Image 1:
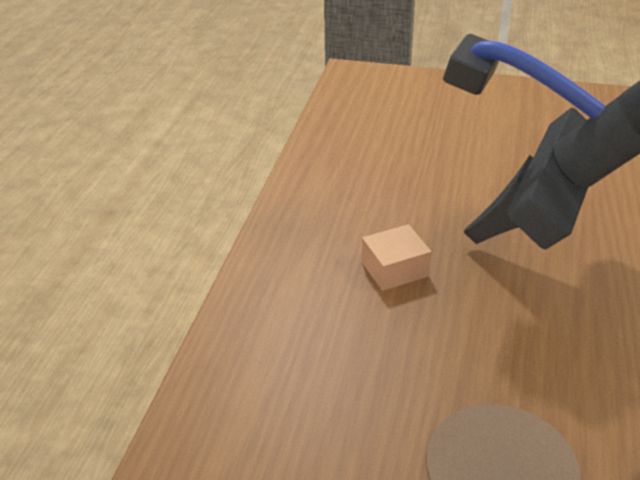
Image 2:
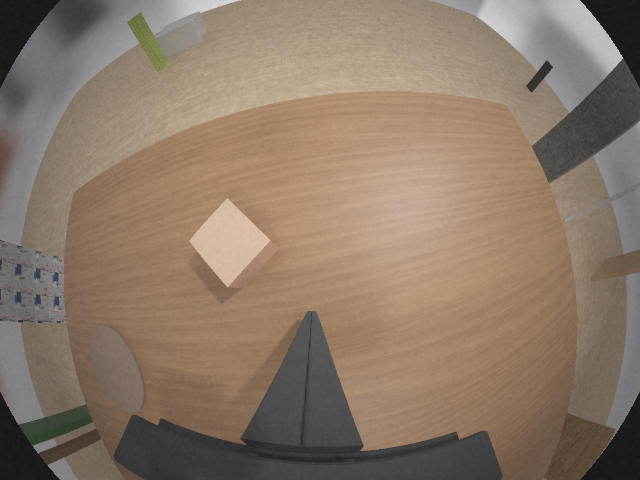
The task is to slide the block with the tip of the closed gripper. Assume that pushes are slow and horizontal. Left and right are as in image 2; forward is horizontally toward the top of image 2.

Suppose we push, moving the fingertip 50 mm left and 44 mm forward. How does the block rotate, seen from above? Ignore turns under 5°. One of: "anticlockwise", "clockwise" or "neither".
neither
